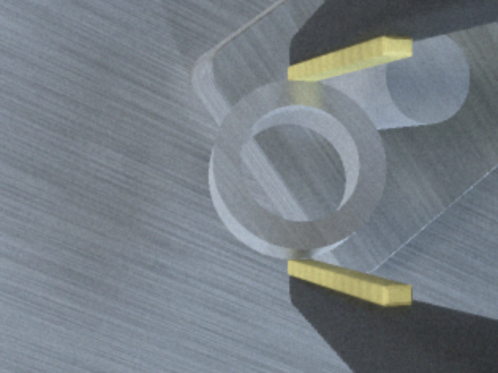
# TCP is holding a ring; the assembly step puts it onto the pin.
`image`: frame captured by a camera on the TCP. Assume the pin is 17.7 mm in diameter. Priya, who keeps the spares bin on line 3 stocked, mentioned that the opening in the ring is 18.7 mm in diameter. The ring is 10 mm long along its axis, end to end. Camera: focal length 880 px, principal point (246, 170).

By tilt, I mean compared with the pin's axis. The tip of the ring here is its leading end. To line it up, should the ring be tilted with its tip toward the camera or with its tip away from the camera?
Tilt it 9.4° with its tip toward the camera.
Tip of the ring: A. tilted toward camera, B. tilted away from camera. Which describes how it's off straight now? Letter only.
B
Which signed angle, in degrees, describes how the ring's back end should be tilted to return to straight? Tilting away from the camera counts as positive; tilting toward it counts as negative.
+9.4°
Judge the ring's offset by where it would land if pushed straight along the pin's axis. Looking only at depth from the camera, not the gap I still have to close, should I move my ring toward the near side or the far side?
Toward the far side.
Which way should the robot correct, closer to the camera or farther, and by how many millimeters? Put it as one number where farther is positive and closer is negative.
+33.7 mm
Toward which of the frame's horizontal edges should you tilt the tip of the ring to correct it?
Toward the top edge
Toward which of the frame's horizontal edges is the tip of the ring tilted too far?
Toward the bottom edge
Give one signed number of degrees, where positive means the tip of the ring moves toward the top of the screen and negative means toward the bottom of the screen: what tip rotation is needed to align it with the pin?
15.6
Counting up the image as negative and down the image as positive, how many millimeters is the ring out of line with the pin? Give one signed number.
+14.8 mm
